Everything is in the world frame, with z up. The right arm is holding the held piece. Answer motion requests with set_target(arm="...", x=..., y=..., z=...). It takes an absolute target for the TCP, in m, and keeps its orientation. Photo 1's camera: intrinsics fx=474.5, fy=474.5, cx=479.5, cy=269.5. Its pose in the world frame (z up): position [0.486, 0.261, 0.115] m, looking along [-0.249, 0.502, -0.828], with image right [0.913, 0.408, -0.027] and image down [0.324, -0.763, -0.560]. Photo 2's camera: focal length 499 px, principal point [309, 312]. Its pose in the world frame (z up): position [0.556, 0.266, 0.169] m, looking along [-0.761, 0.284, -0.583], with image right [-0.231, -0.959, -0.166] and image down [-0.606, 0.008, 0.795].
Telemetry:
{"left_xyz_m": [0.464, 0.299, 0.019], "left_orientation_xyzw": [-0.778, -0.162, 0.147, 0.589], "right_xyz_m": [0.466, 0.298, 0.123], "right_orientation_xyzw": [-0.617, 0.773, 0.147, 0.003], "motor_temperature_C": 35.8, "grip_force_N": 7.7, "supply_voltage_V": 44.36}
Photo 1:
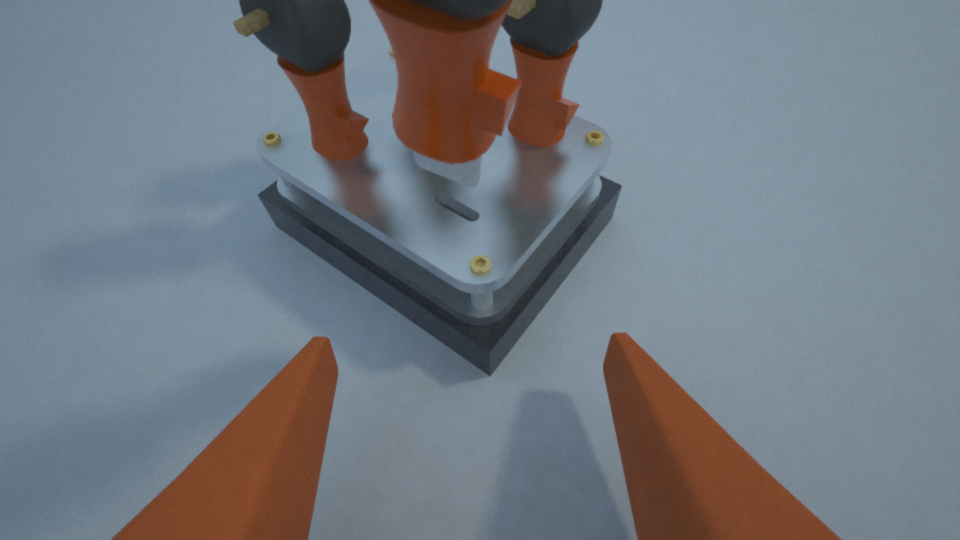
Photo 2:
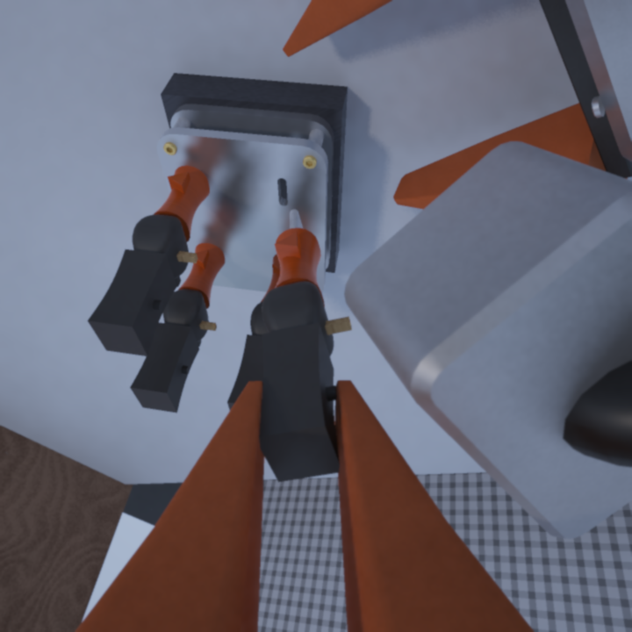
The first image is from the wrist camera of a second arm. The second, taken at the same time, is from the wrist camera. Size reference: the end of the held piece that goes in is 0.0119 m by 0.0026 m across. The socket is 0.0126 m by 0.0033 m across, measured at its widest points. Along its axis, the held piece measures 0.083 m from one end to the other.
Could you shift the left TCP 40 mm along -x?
set_target(arm="left", x=0.424, y=0.299, z=0.019)
